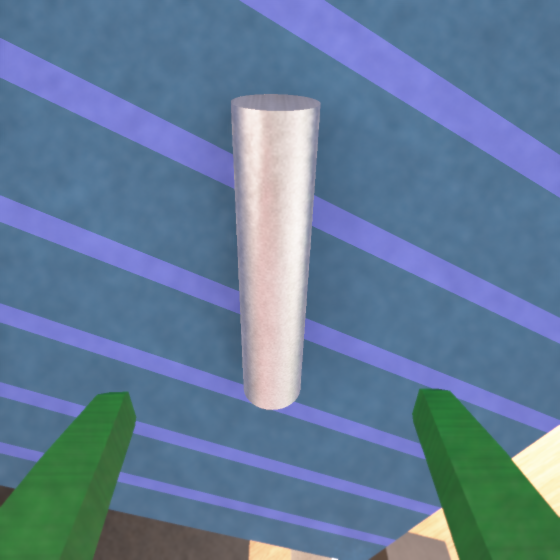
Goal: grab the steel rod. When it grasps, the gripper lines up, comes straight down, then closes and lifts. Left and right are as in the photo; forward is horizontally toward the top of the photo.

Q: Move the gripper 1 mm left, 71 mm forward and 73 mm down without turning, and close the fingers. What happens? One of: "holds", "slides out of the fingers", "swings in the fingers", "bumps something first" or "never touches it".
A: never touches it
